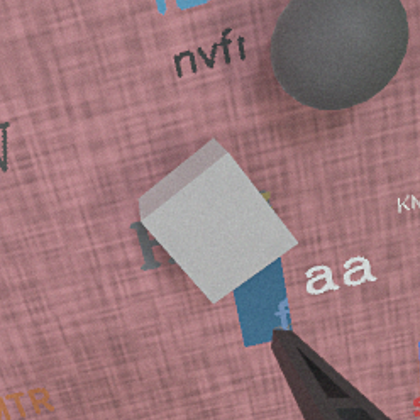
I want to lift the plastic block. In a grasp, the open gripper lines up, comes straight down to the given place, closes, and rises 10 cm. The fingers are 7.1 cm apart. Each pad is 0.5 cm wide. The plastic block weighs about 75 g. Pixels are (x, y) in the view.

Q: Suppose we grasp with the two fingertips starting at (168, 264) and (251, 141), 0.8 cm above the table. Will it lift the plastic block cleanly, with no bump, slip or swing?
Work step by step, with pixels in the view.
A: Way in: clear.
The fingers overlap it by 2.7 cm from their tips.
Width at the pads: 5.0 cm
Once gripped, the pads press on it about 20° from head-on.
Weight: about 75 g
Center of mass: (213, 219), 0.3 cm horizontally from the middle of where it's gripped
The pads can hold that.
Answer: Yes
